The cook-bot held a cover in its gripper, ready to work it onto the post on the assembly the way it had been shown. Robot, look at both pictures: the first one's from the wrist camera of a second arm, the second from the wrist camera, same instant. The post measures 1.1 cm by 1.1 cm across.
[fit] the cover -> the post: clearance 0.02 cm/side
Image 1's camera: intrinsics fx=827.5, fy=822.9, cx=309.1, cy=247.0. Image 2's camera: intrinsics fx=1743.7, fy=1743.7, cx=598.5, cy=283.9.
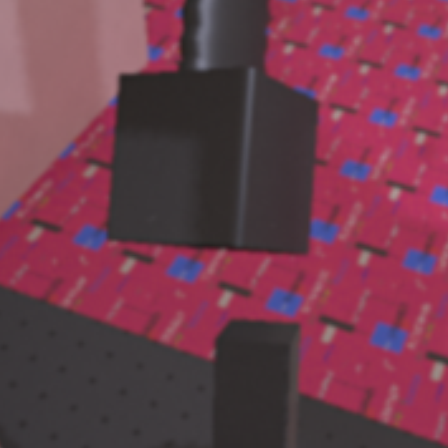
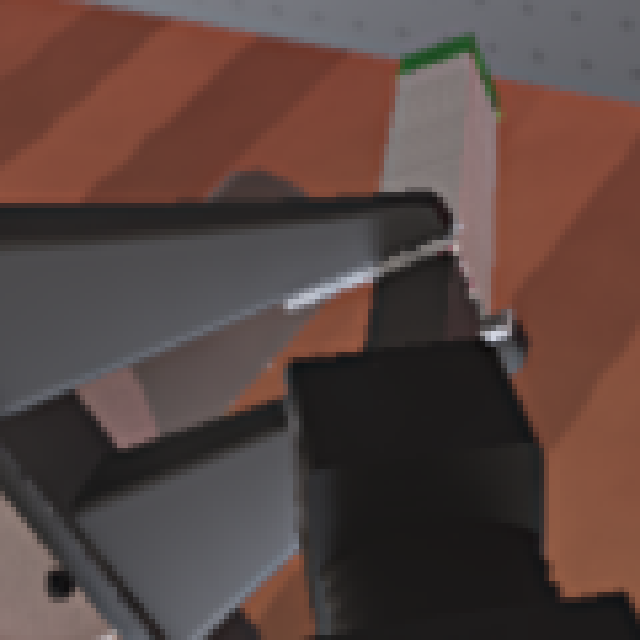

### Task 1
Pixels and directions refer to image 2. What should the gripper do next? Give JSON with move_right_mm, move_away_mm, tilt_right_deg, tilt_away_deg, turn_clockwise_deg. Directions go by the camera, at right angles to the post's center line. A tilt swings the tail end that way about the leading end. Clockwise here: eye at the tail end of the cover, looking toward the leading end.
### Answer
{"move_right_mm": 2.1, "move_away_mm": 7.9, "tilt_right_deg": -11, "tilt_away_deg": 6, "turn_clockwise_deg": -19}
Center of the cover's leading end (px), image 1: (211, 248)
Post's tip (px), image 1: (259, 330)
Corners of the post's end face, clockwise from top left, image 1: (231, 317), (301, 322), (291, 344), (214, 338)
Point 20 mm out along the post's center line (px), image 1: (263, 197)
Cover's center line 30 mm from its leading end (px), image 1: (225, 49)
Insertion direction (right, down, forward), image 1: [-0.04, 0.98, 0.19]
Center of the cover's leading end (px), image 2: (395, 439)
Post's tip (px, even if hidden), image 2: (413, 443)
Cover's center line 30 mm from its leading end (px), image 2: (442, 592)
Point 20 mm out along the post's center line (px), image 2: (403, 547)
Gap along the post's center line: 11.6 mm
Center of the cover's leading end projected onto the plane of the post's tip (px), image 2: (402, 383)
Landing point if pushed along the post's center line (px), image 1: (209, 323)
